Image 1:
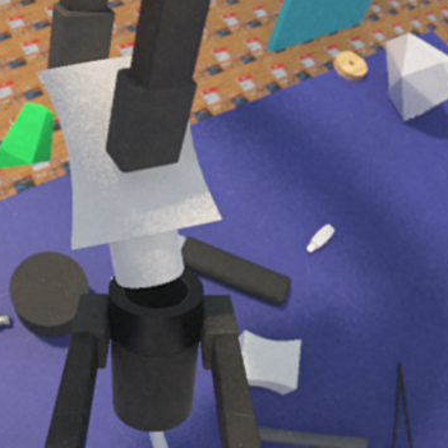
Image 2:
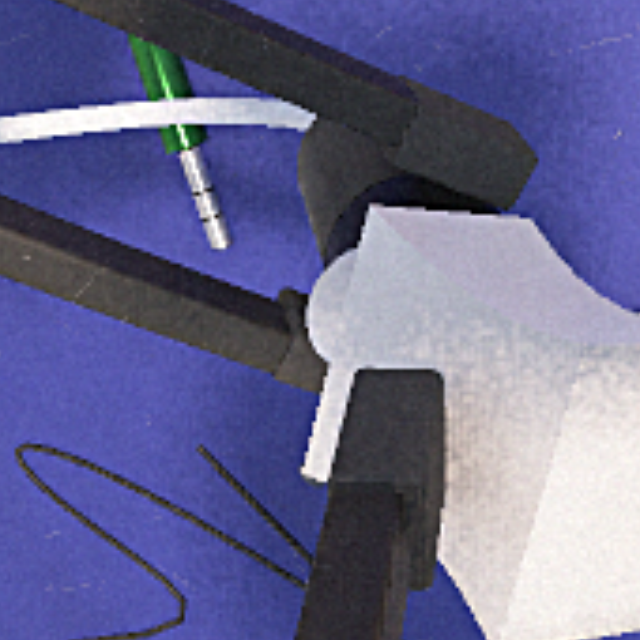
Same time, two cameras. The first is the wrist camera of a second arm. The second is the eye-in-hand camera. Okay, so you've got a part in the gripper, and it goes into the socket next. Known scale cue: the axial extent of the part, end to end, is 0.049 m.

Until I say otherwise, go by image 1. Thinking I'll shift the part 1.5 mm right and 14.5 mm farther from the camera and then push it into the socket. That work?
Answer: No. Tilt the part's back end 11° right and 18° closer to the camera, pivoting on its leading end. Then make that move, and guide it straight in.
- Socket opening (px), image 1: [156, 287]
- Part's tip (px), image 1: [150, 276]
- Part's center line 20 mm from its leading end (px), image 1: [134, 192]
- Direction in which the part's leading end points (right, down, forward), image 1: [0.18, 0.98, 0.03]
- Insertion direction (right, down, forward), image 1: [-0.01, 0.94, 0.34]
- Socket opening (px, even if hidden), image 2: [438, 302]
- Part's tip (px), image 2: [363, 304]
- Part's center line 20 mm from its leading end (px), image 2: [457, 374]
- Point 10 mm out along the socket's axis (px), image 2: [455, 340]
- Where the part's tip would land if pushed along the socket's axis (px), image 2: [345, 253]
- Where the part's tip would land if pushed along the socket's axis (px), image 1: [149, 321]
